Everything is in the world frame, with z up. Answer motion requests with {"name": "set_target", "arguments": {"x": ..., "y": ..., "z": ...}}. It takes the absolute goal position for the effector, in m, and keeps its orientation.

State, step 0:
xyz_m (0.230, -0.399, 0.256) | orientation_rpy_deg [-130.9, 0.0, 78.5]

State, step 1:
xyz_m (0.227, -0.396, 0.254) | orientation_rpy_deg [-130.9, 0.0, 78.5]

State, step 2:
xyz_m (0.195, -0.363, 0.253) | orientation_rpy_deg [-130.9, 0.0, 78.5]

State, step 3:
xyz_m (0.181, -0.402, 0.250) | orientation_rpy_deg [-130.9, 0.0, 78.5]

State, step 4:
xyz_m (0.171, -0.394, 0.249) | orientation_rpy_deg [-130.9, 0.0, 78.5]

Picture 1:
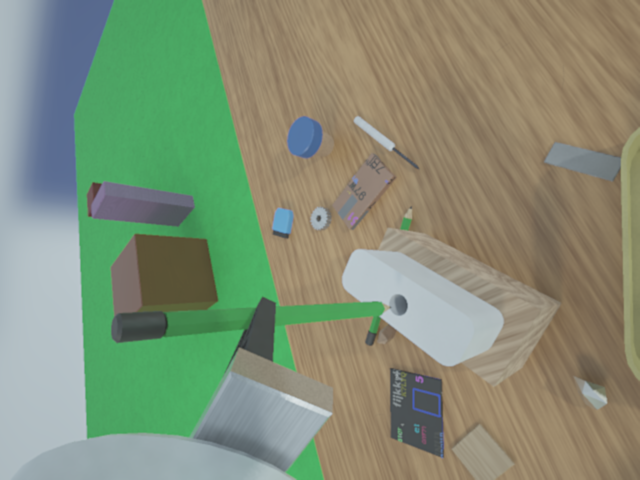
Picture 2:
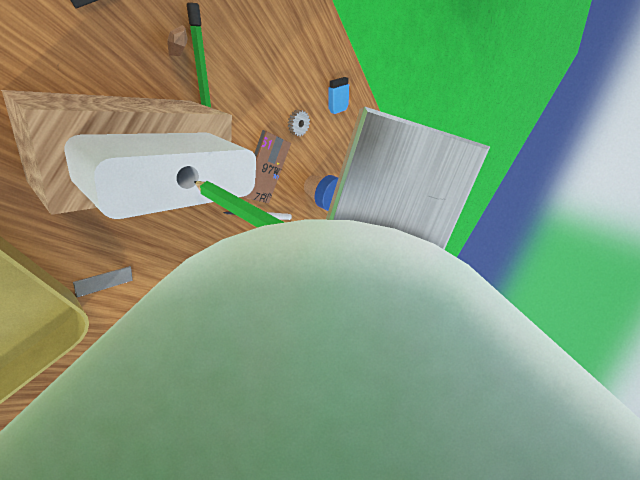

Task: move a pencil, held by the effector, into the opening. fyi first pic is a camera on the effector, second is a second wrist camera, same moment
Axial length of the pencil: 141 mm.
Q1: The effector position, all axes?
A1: (0.171, -0.394, 0.249)
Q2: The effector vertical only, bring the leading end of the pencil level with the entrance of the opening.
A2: {"name": "set_target", "arguments": {"x": 0.171, "y": -0.394, "z": 0.240}}
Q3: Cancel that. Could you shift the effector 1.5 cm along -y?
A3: {"name": "set_target", "arguments": {"x": 0.171, "y": -0.409, "z": 0.249}}
